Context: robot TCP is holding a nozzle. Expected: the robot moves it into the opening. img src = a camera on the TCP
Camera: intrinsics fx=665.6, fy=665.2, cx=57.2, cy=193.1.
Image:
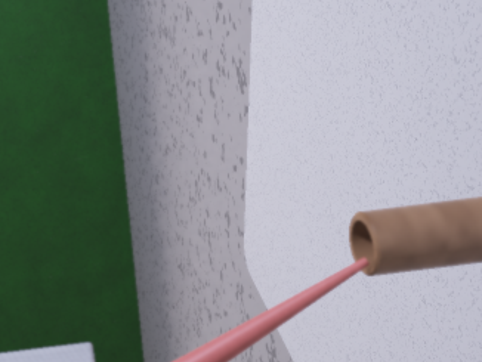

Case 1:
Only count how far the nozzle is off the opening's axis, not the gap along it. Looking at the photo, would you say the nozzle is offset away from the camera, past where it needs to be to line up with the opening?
No
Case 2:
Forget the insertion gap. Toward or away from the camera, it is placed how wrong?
Too much toward the camera
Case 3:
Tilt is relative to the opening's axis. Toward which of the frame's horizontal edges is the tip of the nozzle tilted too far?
Toward the top edge
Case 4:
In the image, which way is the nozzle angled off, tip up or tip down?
Tip up
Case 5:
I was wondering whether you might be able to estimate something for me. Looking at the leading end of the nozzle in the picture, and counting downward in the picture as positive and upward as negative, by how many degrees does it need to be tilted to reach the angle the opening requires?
+26°
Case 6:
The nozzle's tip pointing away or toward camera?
toward
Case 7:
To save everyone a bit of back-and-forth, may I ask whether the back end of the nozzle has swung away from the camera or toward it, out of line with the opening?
Away
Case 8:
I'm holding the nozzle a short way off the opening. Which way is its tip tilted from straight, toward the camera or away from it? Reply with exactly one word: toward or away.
toward
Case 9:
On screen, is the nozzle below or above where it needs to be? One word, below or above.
below
